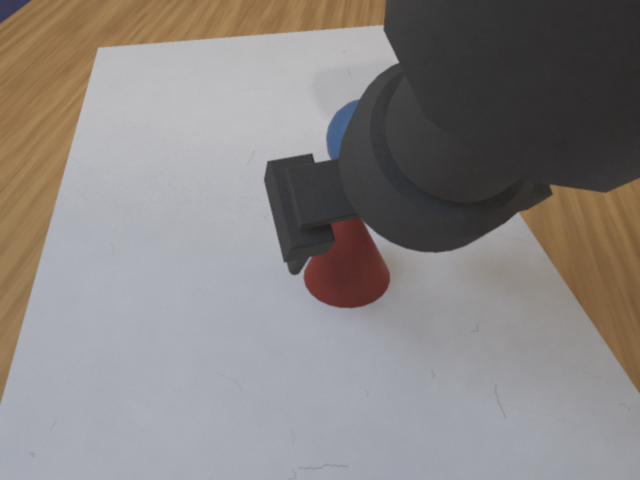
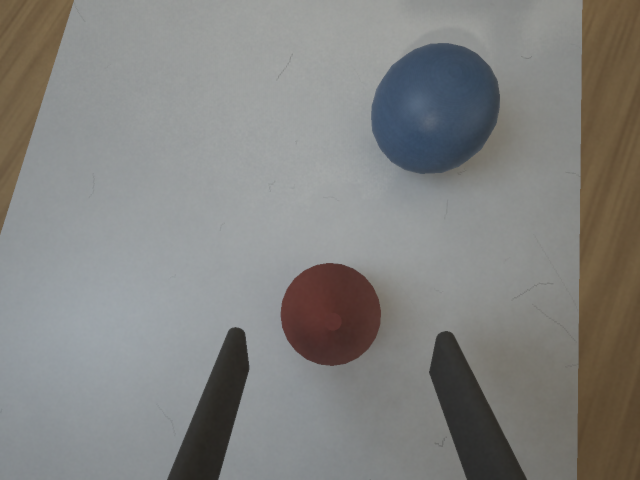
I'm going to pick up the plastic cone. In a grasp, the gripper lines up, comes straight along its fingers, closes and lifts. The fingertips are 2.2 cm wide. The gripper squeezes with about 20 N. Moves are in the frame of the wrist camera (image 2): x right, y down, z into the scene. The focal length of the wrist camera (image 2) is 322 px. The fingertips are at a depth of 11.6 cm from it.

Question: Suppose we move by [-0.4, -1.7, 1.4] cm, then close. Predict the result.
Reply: It's held firmly, and lifts cleanly.

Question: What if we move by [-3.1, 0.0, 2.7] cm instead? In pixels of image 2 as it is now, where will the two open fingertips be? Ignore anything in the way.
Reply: [192, 329] and [341, 332]

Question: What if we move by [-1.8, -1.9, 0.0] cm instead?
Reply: [198, 298] and [381, 301]
